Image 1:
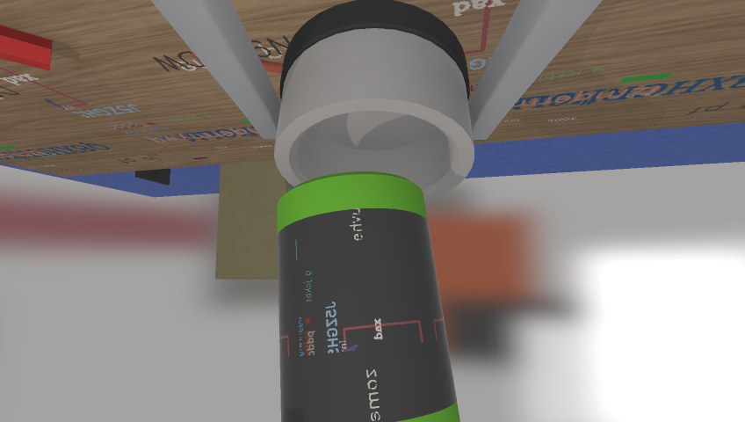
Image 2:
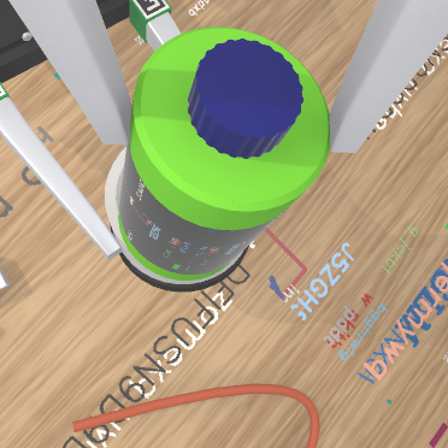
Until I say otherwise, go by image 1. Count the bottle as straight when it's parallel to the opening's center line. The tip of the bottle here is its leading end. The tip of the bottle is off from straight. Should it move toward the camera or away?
away

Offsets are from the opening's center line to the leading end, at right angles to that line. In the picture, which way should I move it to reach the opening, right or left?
right

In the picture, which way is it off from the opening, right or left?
left

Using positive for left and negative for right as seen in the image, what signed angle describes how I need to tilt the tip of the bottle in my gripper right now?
-7°

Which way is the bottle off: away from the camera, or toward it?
away

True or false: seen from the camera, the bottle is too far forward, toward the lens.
False
